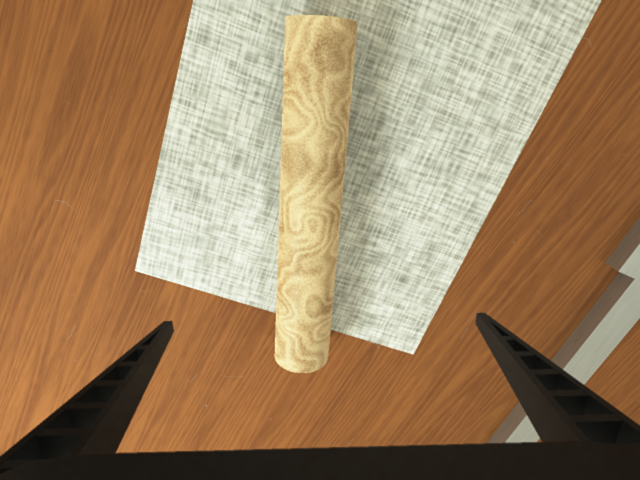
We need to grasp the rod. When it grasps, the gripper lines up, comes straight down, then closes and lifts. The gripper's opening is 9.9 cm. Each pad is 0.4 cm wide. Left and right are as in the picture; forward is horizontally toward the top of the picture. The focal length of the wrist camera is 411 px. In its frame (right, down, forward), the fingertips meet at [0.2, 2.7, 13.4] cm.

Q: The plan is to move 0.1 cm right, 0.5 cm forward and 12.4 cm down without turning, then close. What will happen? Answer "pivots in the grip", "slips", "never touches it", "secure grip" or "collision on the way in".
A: secure grip

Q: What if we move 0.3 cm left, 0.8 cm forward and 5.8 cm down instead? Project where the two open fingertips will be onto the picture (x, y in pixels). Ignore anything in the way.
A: [204, 238] and [424, 232]

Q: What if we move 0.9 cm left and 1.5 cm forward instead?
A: [137, 283] and [453, 275]
